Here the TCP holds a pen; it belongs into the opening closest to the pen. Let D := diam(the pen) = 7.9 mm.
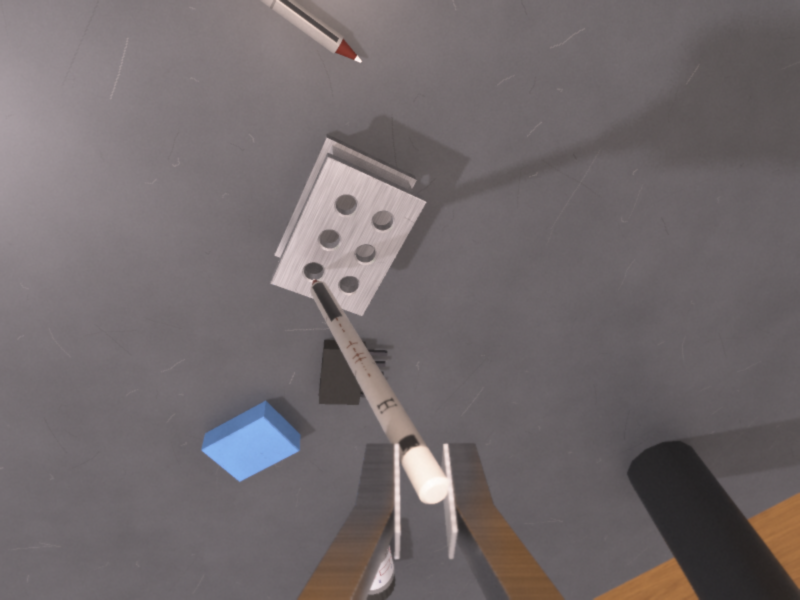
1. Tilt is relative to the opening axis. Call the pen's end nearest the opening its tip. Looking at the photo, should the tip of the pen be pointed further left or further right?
It should be pointed further right.

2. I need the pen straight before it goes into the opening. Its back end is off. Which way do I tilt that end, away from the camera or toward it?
Away from the camera.
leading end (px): (313, 279)
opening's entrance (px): (313, 272)
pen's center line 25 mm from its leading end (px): (326, 302)
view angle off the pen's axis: 25.4°
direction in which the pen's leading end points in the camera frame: [-0.35, -0.41, 0.84]

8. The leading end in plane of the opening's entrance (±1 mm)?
no
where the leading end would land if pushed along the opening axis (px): (313, 272)
